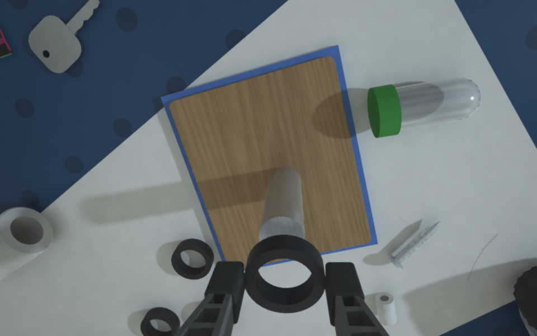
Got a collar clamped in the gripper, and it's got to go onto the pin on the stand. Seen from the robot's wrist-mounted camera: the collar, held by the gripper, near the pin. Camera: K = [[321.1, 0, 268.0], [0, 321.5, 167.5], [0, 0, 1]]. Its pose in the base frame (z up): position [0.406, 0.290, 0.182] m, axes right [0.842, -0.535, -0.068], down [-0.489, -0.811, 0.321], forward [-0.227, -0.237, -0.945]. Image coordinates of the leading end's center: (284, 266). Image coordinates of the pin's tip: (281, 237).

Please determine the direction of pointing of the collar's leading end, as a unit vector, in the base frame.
[0.04, 0.06, -1.00]
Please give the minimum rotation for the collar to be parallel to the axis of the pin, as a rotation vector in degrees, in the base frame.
[-3, 2, 0]
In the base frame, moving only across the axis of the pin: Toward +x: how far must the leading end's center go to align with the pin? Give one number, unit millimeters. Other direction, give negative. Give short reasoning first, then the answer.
Move to the right ≈ -1.7 mm, along [0.83, -0.56, 0.00]
Move further from the camera ≈ 0.0 mm, along [-0.56, -0.83, 0.00]
x: -1.7 × 0.83 + 0.0 × -0.56 = -1.4 mm
Answer: -1.4
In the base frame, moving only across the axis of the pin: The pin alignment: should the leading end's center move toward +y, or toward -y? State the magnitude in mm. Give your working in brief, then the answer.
Move to the right ≈ -1.7 mm, along [0.83, -0.56, 0.00]
Move further from the camera ≈ 0.0 mm, along [-0.56, -0.83, 0.00]
y: -1.7 × -0.56 + 0.0 × -0.83 = 1.0 mm
Answer: +y, 1.0 mm
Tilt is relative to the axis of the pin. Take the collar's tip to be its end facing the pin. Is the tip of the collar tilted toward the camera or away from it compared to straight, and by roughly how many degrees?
Toward the camera, 4°
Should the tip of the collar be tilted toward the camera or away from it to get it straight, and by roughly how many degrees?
Away from the camera, 4°
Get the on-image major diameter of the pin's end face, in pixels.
46 px
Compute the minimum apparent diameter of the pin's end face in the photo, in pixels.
40 px
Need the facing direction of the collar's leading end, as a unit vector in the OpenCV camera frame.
[0.07, -0.39, 0.92]
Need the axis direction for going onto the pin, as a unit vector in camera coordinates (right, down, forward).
[0.07, -0.32, 0.94]
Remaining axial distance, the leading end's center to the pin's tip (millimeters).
19.0 mm
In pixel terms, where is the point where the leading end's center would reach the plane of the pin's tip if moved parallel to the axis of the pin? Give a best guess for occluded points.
(285, 237)
